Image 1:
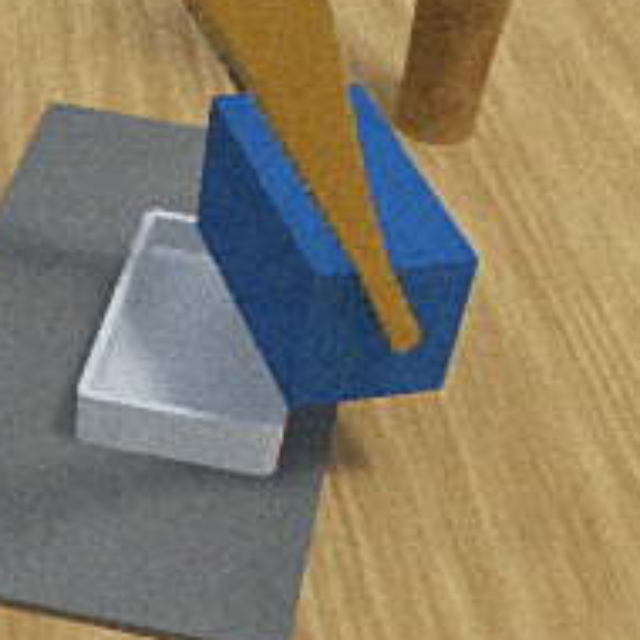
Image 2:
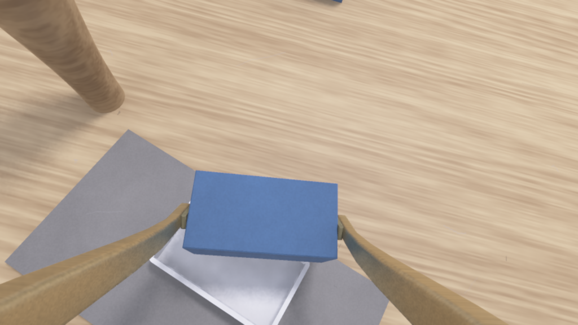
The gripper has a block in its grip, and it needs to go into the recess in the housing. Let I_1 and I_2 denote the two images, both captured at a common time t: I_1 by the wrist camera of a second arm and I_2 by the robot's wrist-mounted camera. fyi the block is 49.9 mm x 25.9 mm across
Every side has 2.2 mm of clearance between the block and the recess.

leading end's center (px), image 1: (312, 305)
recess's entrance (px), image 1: (209, 312)
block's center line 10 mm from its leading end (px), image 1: (322, 254)
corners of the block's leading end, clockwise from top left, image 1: (195, 227), (333, 213), (441, 390), (288, 410)
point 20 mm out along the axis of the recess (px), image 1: (222, 210)
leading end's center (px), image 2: (261, 225)
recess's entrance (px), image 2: (231, 260)
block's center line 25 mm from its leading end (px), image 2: (265, 213)
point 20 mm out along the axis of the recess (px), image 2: (227, 256)
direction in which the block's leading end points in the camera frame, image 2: [-0.13, 0.35, 0.93]
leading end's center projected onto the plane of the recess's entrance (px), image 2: (261, 228)
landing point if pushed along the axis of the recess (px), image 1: (305, 342)

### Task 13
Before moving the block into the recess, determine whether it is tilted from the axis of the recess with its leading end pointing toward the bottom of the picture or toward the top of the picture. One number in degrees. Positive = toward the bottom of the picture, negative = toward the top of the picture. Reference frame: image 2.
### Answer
0

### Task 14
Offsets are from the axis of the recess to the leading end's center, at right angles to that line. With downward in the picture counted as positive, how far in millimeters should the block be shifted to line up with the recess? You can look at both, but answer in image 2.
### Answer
+13.1 mm

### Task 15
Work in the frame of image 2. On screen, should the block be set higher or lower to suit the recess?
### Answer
lower

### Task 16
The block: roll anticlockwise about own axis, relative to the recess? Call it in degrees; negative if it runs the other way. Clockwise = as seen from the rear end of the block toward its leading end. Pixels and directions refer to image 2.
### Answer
28

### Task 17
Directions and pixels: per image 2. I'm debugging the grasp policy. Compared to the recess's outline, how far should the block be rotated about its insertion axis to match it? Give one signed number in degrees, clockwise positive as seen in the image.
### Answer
28°

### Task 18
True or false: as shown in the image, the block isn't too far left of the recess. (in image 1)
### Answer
True

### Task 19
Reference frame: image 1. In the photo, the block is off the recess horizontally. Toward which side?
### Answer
The right side
